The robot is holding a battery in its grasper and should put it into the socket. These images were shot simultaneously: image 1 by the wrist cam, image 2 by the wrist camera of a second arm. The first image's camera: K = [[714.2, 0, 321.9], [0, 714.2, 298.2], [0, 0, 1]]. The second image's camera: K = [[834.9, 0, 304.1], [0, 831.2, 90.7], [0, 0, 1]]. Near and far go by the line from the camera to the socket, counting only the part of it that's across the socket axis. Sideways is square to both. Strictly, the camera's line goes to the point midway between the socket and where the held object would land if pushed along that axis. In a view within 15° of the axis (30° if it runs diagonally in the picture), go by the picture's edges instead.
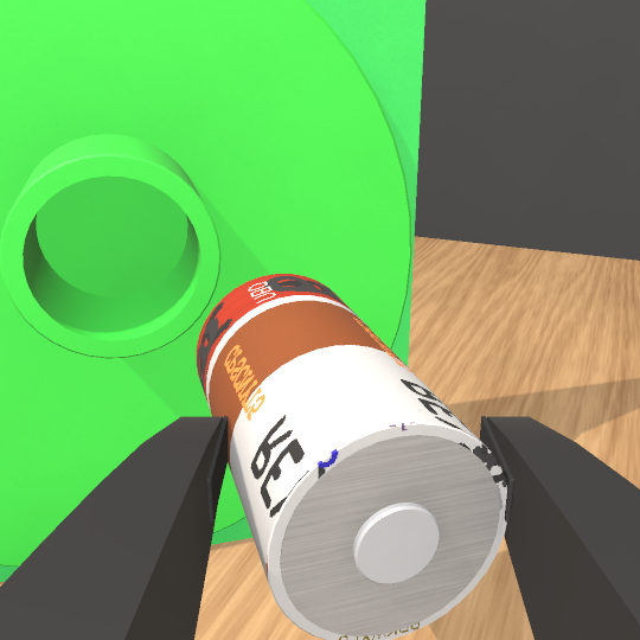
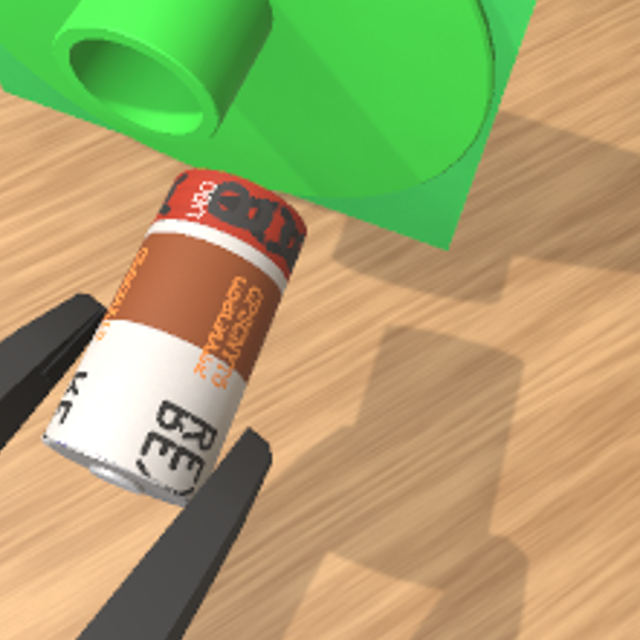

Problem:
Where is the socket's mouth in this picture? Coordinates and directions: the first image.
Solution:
(114, 261)

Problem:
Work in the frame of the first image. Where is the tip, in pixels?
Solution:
(277, 350)

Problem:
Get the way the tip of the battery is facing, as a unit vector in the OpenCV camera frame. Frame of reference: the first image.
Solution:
[-0.30, -0.33, 0.90]

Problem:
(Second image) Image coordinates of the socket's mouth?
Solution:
(135, 88)

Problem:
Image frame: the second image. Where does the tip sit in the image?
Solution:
(240, 208)

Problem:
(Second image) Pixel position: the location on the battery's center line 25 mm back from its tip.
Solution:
(196, 306)

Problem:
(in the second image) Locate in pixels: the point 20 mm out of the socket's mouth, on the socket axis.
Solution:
(90, 159)

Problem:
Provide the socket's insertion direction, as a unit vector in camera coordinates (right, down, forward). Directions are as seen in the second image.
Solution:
[0.37, -0.77, 0.52]

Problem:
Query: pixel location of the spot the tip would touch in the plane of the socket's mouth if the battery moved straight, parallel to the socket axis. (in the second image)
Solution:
(259, 170)

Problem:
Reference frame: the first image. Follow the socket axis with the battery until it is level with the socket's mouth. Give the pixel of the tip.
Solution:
(266, 330)

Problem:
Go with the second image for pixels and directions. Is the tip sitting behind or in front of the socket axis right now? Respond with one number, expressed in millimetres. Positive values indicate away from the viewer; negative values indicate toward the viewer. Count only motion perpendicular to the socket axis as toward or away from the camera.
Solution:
6.6

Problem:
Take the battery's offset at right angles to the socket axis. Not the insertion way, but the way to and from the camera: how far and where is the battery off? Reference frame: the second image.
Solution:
6.6 mm too far from the camera

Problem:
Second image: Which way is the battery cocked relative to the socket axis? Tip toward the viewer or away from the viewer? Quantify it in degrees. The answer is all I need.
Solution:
1° away

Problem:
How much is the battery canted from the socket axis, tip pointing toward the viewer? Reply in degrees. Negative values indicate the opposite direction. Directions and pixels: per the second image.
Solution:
-1

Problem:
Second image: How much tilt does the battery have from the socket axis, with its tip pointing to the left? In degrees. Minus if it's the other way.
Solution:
2

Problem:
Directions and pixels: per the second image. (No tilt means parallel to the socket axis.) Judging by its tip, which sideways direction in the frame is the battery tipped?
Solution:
Left
